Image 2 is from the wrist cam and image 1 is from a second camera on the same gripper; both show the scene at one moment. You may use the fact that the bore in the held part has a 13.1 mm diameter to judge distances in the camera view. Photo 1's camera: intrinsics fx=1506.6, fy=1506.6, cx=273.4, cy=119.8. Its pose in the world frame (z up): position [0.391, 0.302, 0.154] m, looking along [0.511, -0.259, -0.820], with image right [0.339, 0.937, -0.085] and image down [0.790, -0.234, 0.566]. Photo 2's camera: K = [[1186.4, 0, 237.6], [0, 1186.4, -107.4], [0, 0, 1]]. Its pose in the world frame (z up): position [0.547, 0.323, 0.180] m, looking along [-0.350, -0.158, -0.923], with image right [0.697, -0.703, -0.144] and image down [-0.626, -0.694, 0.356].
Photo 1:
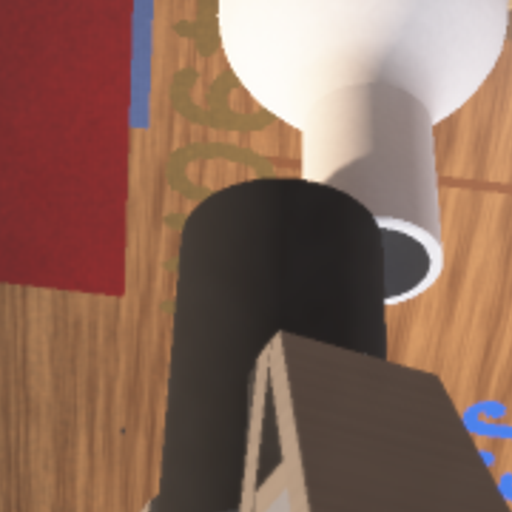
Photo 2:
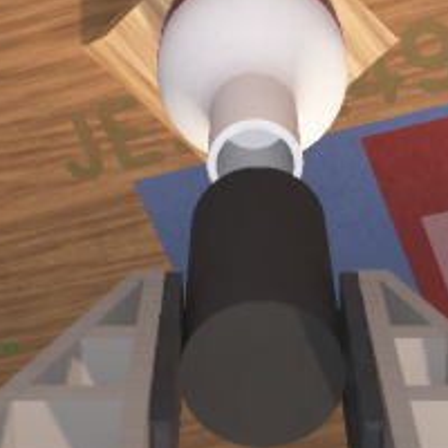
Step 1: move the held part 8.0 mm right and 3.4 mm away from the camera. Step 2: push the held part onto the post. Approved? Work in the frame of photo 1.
Yes. It's already straight, so go ahead.
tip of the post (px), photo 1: [372, 264]
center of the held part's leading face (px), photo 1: [281, 243]
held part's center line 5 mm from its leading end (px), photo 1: [280, 288]
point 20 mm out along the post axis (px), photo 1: [380, 461]
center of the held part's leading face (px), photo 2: [258, 227]
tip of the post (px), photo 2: [255, 165]
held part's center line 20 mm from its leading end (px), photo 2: [260, 315]
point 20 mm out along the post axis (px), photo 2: [257, 244]
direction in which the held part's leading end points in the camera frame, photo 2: [0.00, -0.23, 0.97]
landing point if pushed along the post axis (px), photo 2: [258, 226]
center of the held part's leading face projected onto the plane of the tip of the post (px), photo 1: [281, 241]
